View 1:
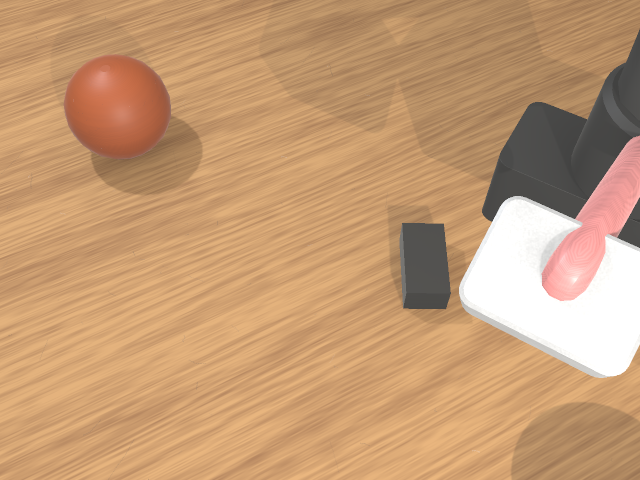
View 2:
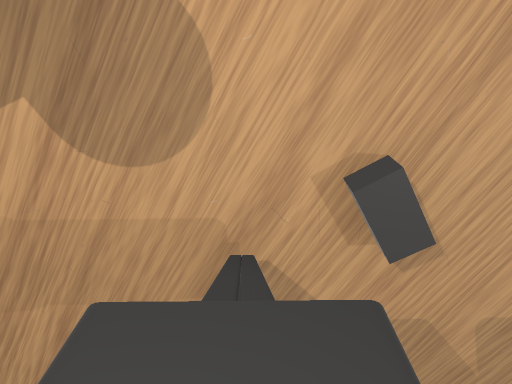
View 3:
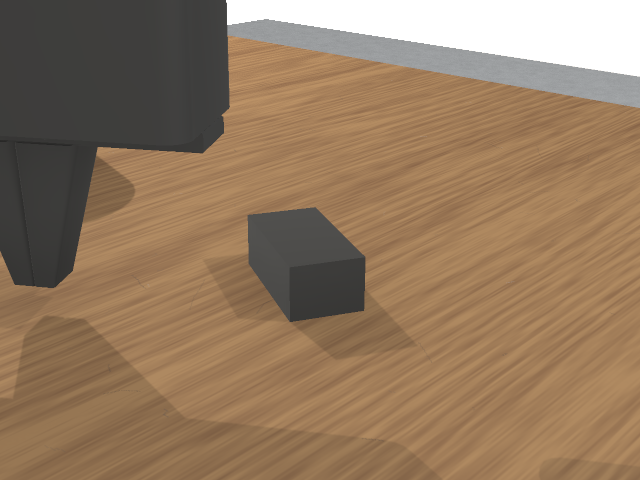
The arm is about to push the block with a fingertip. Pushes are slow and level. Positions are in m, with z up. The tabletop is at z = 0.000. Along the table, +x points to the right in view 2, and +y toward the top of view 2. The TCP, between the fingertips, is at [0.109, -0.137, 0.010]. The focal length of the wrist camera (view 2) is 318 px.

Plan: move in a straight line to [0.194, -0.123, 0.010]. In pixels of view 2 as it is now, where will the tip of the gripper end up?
[396, 244]

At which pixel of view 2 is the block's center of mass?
[388, 210]

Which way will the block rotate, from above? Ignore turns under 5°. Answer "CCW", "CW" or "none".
CCW
